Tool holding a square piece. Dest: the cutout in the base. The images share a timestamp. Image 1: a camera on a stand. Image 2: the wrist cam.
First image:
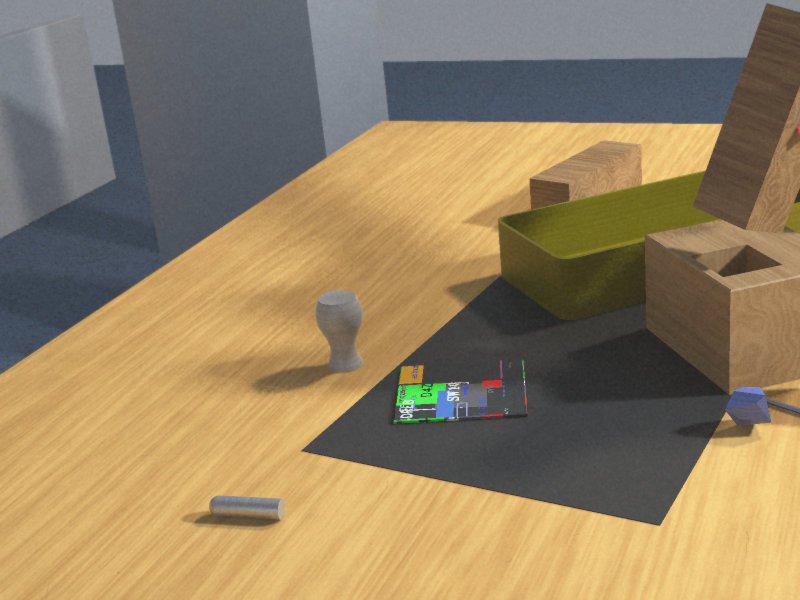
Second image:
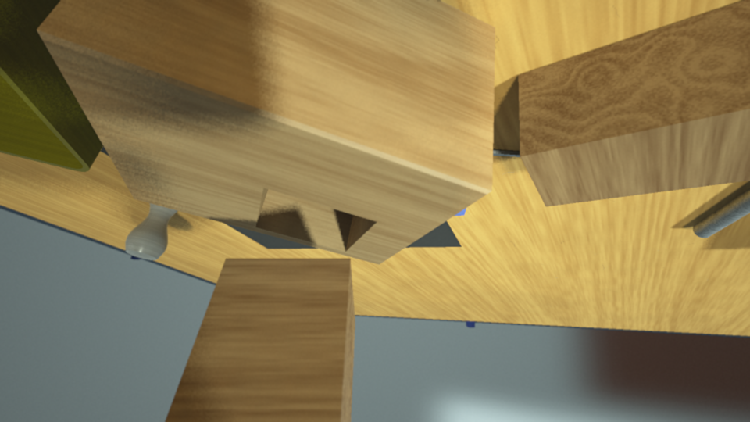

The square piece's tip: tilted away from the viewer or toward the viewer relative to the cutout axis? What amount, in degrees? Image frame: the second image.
away, 22°
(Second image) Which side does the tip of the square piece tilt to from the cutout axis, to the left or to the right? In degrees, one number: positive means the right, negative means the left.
-3
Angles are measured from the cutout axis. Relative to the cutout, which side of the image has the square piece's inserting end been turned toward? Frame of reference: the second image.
Left
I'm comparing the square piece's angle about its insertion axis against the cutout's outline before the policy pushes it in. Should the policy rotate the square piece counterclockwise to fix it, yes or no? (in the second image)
No.
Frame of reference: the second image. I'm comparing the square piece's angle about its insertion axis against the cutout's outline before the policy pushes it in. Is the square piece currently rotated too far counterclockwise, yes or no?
Yes.
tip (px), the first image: (737, 220)
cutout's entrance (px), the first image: (735, 260)
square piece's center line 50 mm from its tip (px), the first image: (769, 134)
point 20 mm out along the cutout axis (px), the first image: (735, 227)
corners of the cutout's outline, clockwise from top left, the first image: (690, 256), (747, 244), (782, 264), (723, 277)
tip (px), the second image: (297, 293)
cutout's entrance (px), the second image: (311, 224)
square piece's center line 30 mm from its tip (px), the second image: (280, 388)
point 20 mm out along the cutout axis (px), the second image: (297, 278)
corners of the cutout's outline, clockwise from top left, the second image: (263, 187), (377, 221), (345, 251), (255, 227)
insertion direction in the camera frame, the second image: [0.16, -0.89, 0.43]
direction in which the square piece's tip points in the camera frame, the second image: [0.00, -0.69, 0.72]
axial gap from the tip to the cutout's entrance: 24.7 mm
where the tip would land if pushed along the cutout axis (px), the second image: (314, 225)
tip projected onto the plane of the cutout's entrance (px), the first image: (736, 261)
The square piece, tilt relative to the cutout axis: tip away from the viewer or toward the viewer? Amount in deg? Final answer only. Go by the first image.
toward, 11°
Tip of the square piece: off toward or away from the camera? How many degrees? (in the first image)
Toward, 11°
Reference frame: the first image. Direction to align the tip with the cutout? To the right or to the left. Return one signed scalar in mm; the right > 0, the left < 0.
-0.6
